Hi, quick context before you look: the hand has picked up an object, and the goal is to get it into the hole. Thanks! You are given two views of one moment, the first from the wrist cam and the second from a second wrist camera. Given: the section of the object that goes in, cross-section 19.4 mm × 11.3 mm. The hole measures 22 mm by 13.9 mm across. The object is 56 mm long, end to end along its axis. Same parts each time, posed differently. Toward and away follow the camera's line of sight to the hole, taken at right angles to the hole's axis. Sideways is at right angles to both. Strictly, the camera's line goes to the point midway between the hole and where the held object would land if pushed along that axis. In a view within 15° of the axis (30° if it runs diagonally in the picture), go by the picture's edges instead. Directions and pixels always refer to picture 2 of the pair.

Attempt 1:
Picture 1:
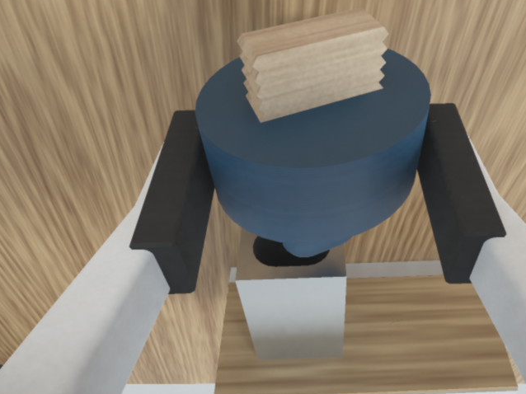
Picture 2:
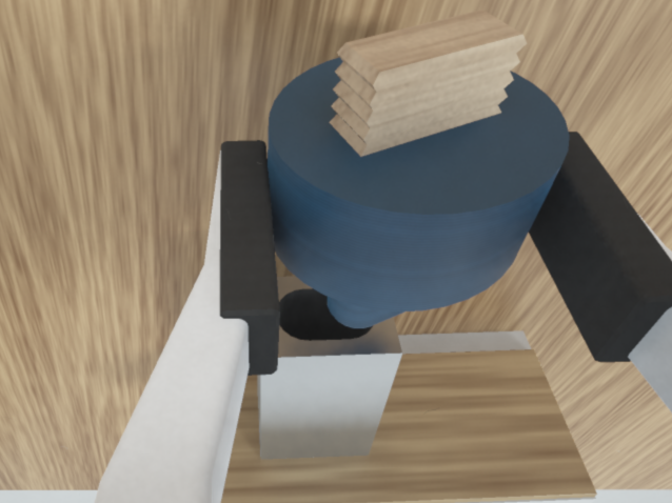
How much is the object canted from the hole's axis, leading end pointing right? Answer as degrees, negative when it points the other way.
0
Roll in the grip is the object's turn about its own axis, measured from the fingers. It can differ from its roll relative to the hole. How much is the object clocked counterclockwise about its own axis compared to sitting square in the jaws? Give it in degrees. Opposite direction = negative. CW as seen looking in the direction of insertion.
23
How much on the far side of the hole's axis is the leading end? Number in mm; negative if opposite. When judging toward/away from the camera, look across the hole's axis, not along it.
-3
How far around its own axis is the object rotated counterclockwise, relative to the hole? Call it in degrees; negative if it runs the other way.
23
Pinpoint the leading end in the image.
[372, 299]
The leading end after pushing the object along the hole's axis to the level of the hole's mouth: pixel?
[364, 332]

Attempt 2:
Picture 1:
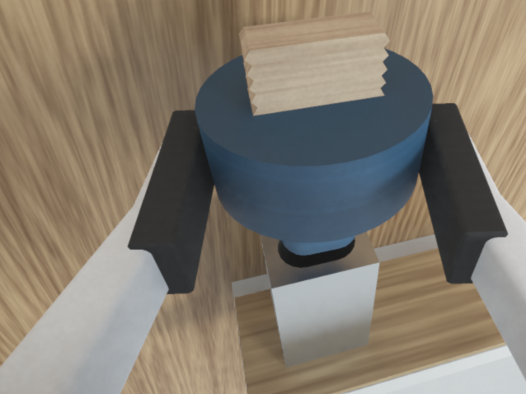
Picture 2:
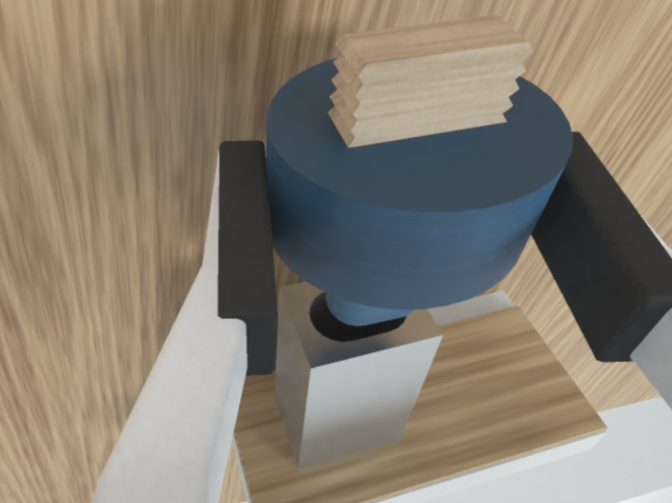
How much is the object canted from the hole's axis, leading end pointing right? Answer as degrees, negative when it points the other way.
0
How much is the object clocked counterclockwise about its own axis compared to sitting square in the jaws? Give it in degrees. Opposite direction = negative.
12
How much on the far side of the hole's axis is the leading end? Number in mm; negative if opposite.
-4
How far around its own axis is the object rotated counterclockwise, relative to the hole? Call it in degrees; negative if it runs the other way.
-1
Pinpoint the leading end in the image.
[373, 299]
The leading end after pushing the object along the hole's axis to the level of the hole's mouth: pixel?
[366, 329]

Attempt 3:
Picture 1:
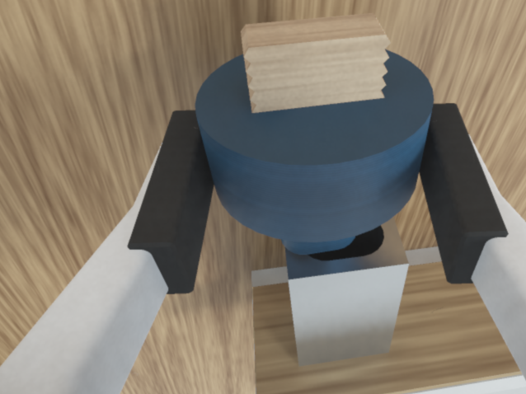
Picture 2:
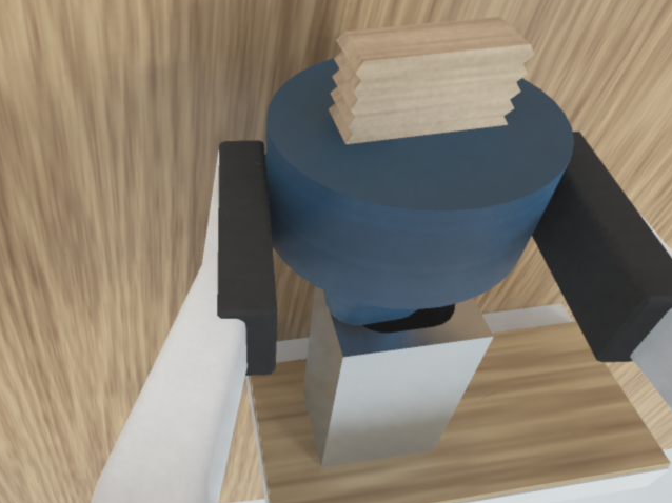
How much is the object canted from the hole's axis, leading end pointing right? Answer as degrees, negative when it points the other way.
0
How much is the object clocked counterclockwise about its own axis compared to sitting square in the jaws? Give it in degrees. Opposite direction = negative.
9
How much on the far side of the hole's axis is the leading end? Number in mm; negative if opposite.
-2
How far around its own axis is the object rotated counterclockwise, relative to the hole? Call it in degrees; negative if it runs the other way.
2
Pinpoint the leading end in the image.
[372, 299]
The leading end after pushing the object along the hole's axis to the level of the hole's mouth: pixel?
[371, 302]

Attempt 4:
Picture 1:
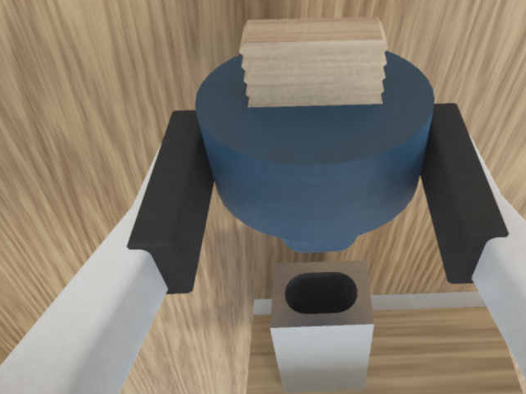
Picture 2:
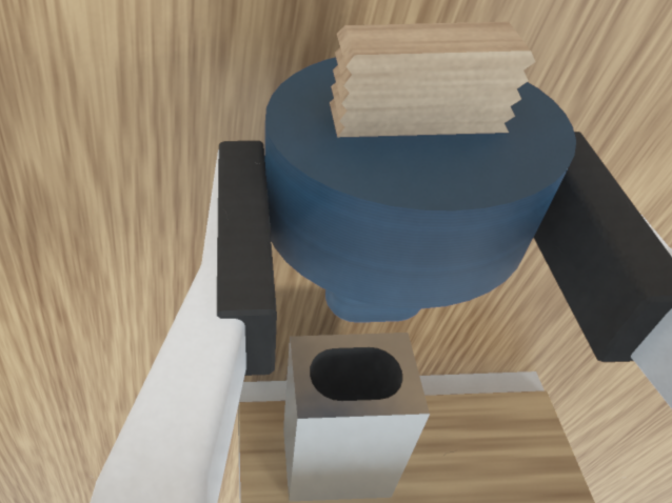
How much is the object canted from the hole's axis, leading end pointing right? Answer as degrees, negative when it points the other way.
0
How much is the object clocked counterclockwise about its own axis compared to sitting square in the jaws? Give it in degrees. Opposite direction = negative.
0
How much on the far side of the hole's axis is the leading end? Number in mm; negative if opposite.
0
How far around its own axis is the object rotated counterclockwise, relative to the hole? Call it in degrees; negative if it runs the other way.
0
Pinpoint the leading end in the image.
[373, 299]
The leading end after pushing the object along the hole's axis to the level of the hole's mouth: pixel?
[356, 373]

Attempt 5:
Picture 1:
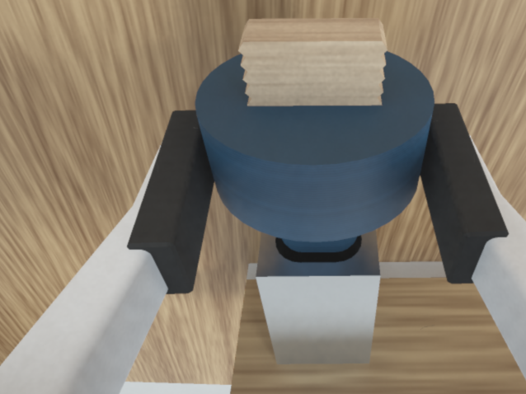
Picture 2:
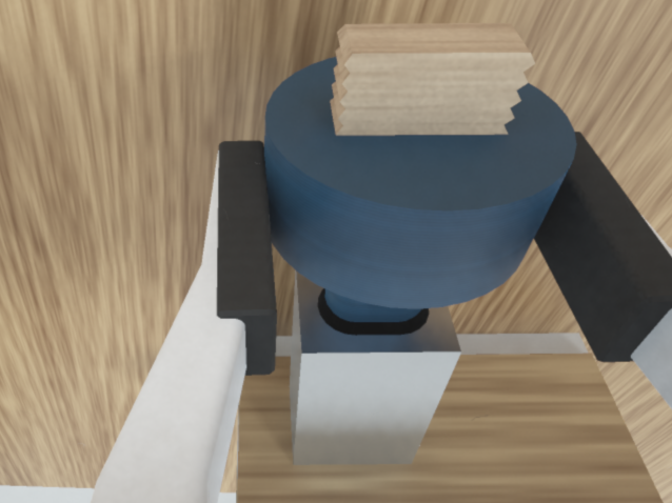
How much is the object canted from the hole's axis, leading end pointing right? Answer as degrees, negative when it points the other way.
-1
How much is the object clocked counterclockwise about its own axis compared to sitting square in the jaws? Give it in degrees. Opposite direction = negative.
-2
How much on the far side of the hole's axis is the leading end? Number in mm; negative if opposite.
1
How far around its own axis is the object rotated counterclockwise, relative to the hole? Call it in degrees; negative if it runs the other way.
0
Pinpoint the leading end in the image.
[373, 299]
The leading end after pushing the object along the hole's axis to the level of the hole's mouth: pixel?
[372, 300]

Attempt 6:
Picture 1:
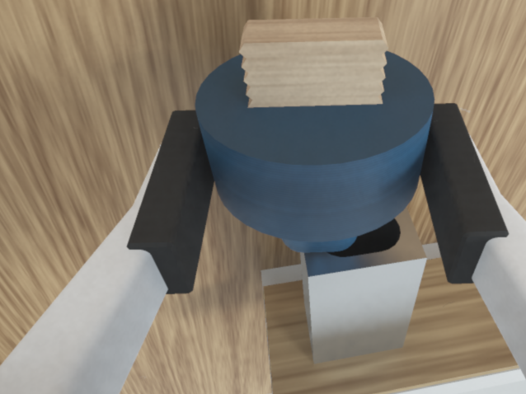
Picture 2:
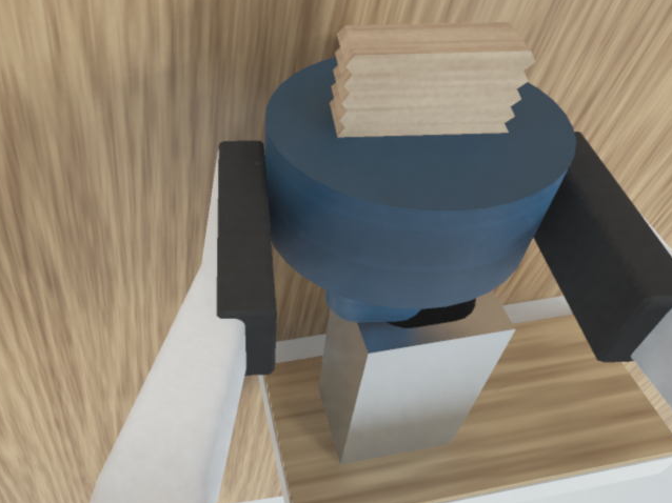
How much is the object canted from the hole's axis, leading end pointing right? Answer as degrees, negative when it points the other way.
0
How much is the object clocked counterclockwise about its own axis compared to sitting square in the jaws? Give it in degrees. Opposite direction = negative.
0
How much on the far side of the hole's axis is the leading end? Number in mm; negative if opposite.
-5
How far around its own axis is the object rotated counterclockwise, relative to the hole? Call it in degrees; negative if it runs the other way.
-8
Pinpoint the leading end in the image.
[373, 299]
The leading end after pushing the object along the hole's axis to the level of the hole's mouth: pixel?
[372, 301]
